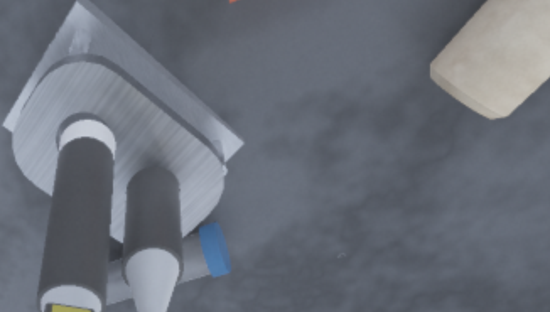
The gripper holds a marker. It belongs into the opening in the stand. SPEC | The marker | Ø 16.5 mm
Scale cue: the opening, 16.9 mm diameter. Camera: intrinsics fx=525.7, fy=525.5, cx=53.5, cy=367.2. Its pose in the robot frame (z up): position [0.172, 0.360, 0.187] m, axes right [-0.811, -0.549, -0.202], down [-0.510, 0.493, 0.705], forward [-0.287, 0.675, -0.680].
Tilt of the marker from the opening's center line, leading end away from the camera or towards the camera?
towards
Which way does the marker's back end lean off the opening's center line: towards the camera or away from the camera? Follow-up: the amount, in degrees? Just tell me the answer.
away, 8°
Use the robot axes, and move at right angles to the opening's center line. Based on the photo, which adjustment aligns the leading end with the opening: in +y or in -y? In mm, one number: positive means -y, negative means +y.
-1
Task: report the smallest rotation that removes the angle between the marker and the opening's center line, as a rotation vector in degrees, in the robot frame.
[6, 6, 1]
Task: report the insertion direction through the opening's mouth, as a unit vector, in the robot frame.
[0.09, 0.00, -1.00]
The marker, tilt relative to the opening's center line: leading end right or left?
left
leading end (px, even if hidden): [87, 143]
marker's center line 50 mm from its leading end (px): [75, 266]
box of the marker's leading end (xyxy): [63, 121, 112, 164]
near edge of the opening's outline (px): [88, 112]
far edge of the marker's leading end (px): [83, 164]
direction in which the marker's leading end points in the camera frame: [0.10, -0.84, 0.54]
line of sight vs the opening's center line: 26°
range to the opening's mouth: 17.2 cm
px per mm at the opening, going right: 3.3
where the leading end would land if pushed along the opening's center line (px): [88, 142]
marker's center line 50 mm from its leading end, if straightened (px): [69, 243]
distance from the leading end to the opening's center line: 1 mm
